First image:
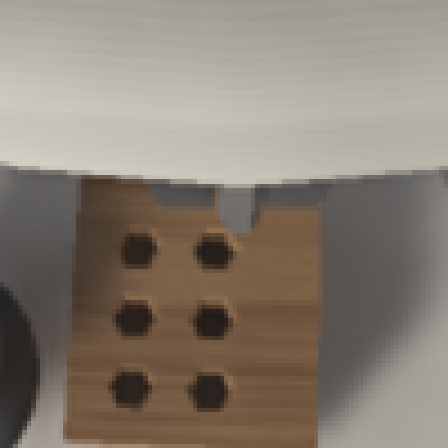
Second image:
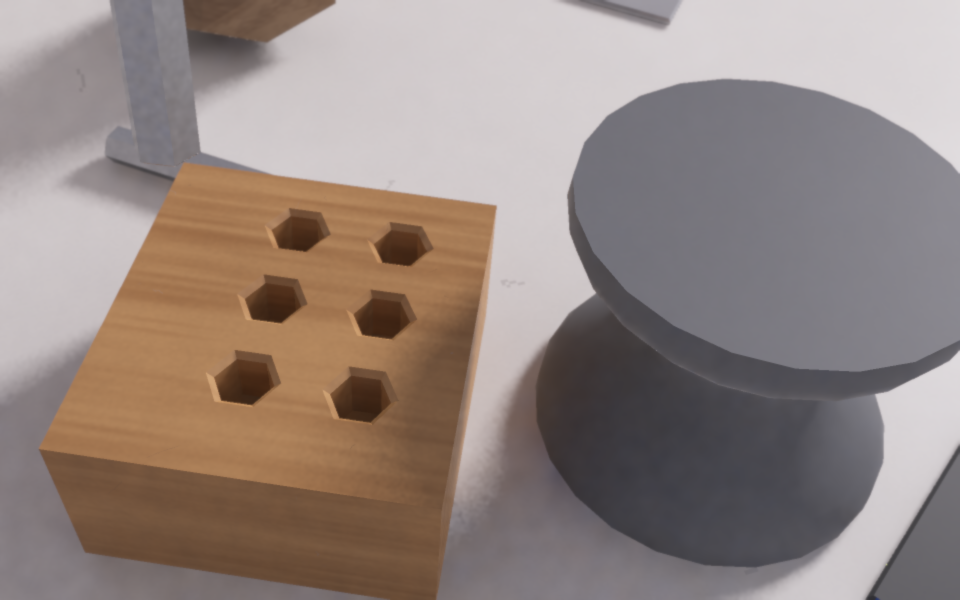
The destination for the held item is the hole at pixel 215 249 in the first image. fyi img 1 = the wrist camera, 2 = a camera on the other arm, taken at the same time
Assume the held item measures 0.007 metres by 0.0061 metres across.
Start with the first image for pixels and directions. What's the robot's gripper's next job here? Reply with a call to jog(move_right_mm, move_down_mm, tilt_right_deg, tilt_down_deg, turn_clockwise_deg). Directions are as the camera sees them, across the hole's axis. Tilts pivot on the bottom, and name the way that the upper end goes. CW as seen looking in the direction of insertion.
jog(-4.8, -2.1, 0, -6, 2)
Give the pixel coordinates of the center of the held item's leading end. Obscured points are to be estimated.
[240, 215]
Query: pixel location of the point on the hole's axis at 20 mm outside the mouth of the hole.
[213, 224]
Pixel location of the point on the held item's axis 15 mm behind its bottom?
[239, 200]
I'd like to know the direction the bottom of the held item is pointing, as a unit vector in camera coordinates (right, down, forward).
[0.00, 0.20, 0.98]
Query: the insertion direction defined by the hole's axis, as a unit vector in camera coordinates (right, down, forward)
[0.00, 0.31, 0.95]
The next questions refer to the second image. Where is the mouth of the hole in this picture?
[243, 377]
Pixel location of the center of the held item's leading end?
[167, 151]
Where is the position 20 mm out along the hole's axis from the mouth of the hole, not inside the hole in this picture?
[224, 268]
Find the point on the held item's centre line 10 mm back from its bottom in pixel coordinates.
[155, 64]
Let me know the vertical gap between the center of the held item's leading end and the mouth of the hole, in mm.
35
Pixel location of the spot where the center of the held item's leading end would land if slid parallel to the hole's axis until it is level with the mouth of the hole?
[211, 360]
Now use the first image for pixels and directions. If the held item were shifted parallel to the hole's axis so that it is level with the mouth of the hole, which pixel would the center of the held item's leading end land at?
[239, 260]
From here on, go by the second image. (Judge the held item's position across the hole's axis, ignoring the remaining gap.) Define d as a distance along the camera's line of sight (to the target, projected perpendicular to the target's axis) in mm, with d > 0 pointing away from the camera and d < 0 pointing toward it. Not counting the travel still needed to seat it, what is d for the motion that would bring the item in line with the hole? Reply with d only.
-4
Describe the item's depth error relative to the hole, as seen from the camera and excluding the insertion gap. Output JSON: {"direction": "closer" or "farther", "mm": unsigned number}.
{"direction": "farther", "mm": 4}
